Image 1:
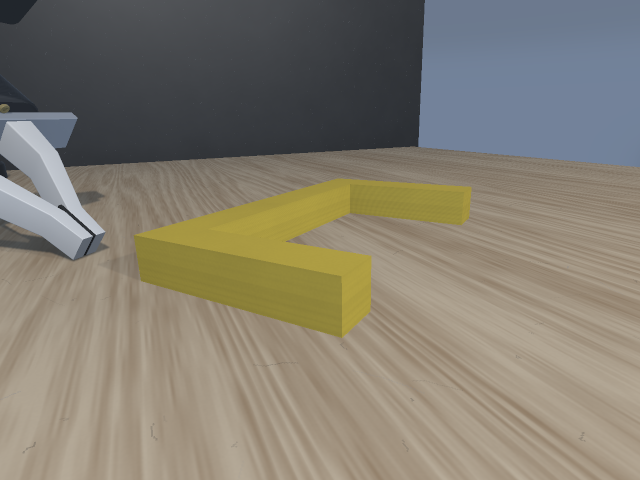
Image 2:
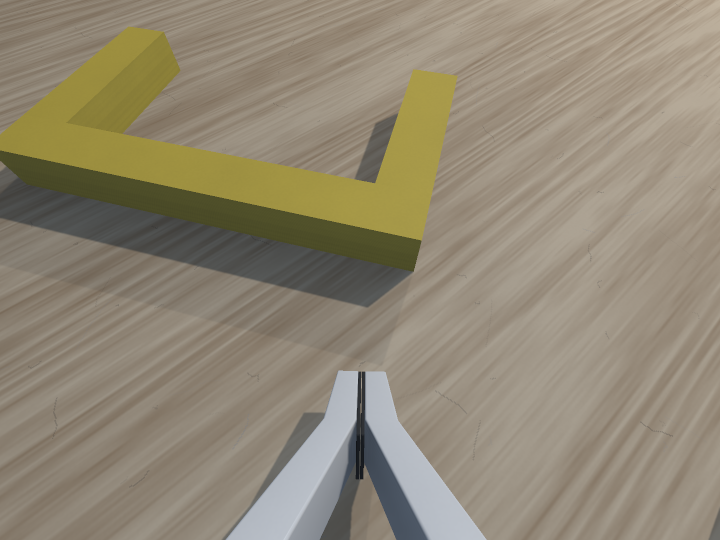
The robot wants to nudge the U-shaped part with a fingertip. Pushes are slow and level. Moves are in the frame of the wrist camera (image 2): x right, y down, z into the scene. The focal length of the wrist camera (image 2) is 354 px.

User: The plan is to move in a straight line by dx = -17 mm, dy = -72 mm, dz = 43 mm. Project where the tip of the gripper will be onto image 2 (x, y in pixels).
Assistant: [318, 176]

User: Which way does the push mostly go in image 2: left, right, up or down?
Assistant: up

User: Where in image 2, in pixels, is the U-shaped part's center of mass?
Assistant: [232, 151]

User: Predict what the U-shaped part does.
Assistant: It slides, and turns counterclockwise by about 15° (seen from above).

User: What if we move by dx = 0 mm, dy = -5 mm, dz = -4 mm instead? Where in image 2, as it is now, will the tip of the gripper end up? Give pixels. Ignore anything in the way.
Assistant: [361, 378]
